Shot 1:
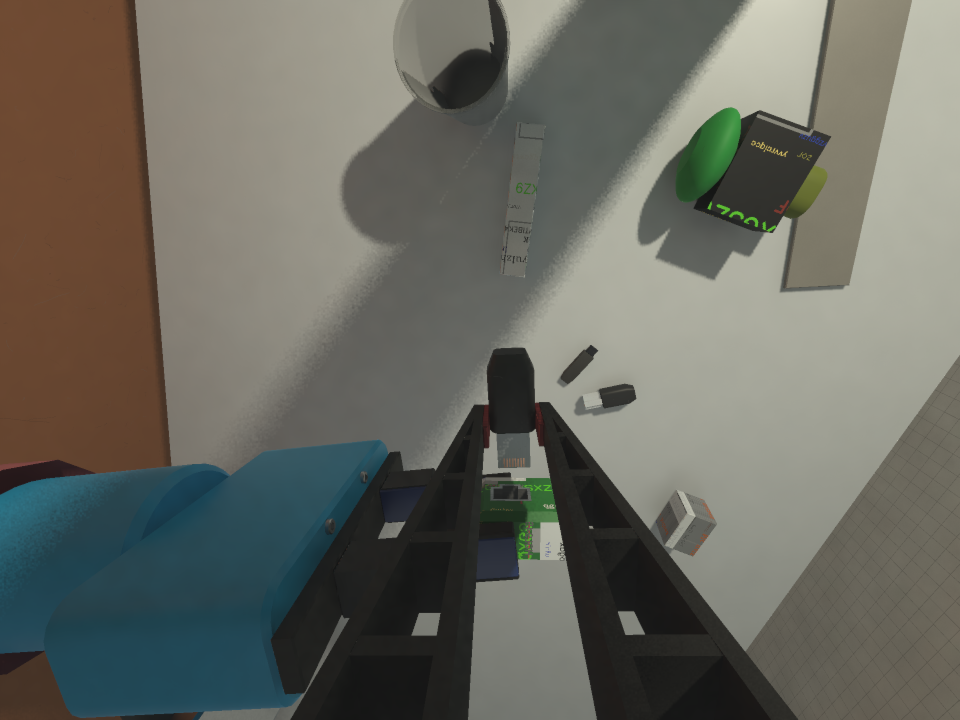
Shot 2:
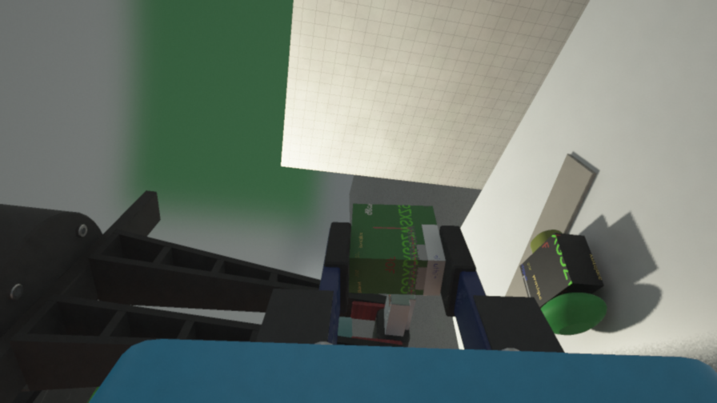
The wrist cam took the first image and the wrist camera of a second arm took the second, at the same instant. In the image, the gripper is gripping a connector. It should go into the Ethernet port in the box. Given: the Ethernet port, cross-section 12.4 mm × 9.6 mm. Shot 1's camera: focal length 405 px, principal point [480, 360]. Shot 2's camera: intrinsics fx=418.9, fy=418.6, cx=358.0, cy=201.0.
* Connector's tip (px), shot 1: [514, 463]
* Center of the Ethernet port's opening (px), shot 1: [510, 493]
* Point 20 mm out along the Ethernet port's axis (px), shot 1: [510, 442]
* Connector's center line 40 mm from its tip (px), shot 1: [509, 359]
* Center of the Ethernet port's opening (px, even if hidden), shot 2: [390, 274]
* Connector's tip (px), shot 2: [399, 293]
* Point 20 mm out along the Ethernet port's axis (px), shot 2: [386, 315]
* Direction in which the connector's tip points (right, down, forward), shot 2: [0.12, -0.86, -0.49]
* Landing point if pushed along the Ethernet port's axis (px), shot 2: [402, 271]
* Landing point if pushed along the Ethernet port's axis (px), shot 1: [513, 488]

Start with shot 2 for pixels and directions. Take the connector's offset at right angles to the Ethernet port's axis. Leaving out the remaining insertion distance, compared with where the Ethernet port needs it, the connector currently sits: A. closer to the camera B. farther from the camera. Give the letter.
B

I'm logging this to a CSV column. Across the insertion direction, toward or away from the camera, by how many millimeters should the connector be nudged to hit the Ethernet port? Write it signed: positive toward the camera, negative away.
1.8

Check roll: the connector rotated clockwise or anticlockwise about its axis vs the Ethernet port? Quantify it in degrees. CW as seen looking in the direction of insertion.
0°

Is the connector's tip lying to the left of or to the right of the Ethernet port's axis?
Right

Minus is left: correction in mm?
-3.9 mm

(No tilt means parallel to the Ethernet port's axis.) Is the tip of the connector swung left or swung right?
It's swung right.

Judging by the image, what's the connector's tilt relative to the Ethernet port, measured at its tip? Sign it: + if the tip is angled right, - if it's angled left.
5°

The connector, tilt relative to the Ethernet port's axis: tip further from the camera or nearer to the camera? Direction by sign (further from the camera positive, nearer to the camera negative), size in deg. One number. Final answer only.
+3
